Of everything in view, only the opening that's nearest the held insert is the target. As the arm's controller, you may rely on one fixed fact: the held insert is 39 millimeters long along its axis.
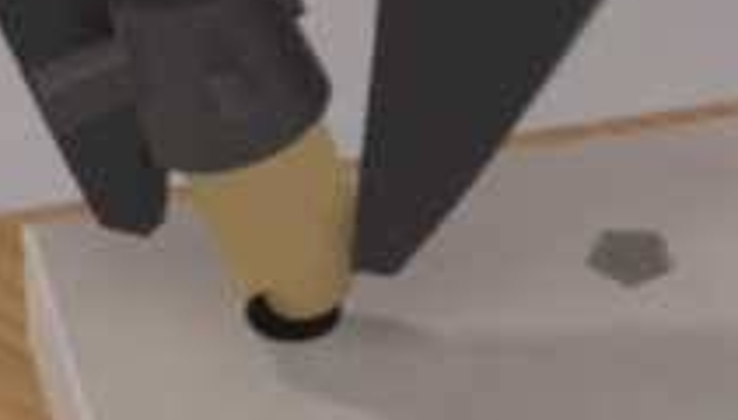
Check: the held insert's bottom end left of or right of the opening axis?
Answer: right
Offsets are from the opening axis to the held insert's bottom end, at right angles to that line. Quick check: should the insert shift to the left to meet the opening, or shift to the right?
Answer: It should shift to the left.
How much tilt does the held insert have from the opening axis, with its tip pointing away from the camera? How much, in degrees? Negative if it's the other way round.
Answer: -5
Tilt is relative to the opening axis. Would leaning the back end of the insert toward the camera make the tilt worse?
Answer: No
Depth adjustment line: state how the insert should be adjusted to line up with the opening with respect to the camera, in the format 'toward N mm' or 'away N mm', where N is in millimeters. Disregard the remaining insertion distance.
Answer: away 2 mm
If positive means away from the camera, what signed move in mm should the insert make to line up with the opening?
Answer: +2 mm
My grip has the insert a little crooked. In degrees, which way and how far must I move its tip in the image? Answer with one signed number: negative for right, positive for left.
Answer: 18°
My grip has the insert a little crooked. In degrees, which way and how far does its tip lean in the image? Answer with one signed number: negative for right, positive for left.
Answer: -18°
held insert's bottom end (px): [313, 290]
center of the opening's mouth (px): [293, 311]
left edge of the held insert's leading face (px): [272, 301]
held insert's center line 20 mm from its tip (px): [248, 135]
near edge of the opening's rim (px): [293, 343]
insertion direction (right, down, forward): [-0.06, 0.76, 0.65]
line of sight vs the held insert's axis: 56°
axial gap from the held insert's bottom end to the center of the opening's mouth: 4 mm
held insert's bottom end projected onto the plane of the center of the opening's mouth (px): [313, 321]
